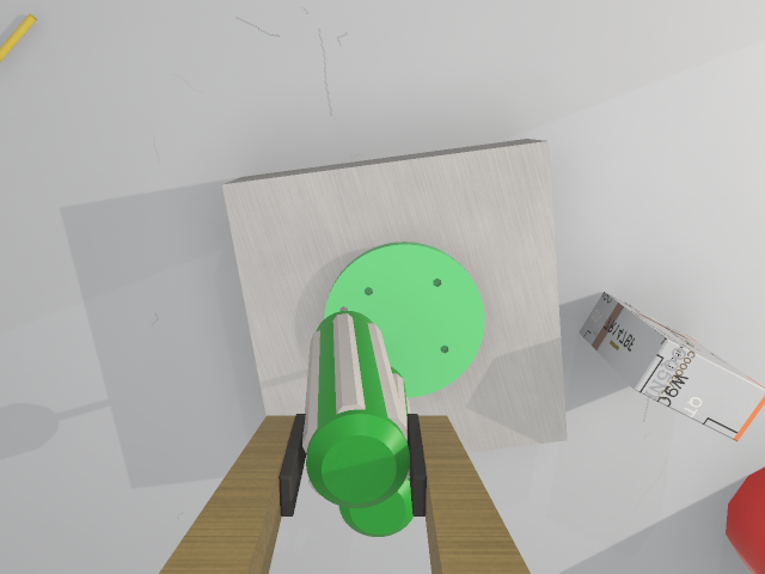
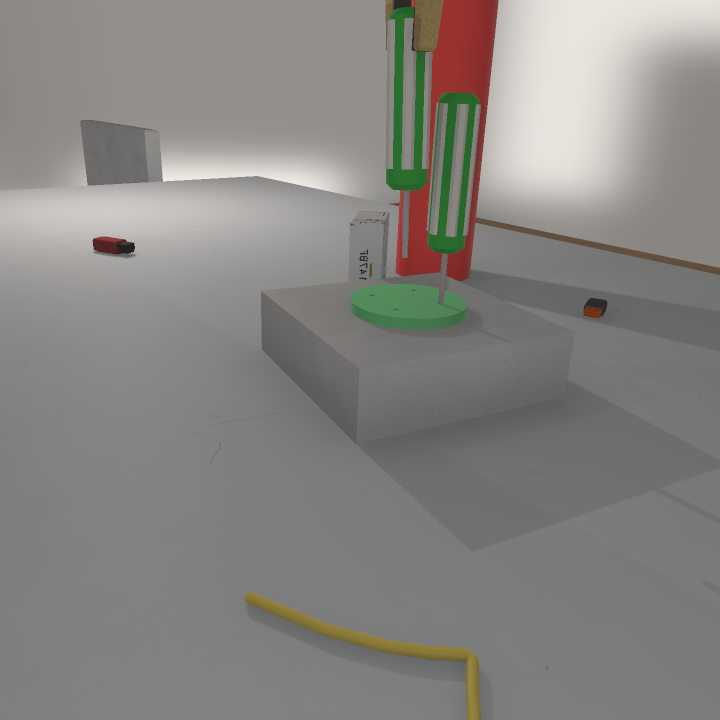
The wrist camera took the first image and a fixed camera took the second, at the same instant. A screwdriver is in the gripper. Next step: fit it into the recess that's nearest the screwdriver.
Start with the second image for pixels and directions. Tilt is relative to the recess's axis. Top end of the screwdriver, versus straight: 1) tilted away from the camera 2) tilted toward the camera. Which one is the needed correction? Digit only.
2
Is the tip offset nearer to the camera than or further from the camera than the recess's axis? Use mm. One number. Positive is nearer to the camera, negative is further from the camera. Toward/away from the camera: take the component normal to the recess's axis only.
8.1
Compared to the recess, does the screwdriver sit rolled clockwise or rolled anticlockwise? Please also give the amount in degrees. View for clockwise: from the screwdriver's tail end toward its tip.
Unclear from this view: somewhere between 34° clockwise and 2° anticlockwise. A closer look or another angle would help.
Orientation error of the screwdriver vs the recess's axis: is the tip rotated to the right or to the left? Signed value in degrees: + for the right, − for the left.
2
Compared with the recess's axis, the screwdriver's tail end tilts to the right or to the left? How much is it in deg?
left, 2°
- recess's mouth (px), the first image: [368, 291]
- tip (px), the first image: [343, 310]
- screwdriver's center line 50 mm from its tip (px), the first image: [348, 357]
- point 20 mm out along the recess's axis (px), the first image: [367, 304]
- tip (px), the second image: [404, 257]
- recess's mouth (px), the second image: [396, 309]
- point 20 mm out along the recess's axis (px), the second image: [398, 273]
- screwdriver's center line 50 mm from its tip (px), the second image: [407, 155]
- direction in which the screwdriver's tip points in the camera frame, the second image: [0.00, 0.95, 0.32]
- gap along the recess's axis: 30.6 mm
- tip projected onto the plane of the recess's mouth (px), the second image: [401, 314]
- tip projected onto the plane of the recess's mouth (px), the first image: [347, 289]
